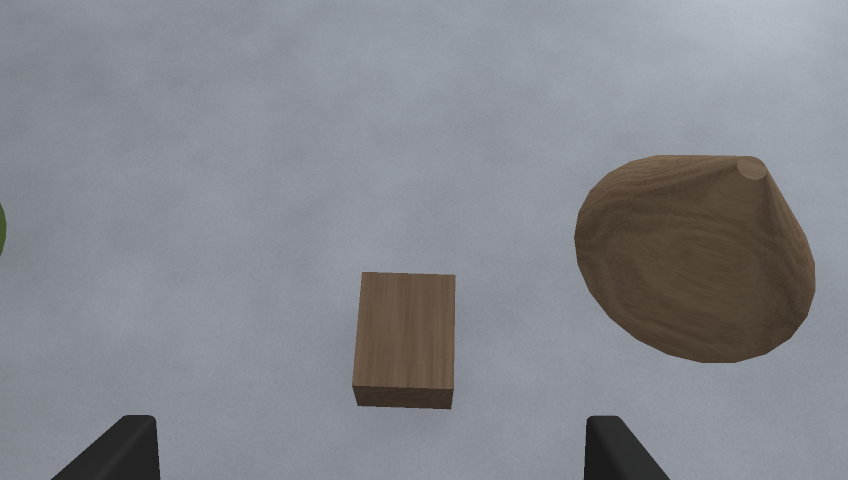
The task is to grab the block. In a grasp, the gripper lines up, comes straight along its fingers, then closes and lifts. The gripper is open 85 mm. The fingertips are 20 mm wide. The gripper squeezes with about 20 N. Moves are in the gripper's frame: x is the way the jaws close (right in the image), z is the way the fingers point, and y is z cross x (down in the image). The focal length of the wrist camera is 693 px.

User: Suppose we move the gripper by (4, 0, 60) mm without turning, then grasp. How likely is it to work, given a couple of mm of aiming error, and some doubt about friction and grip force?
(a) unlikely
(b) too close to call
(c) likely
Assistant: b
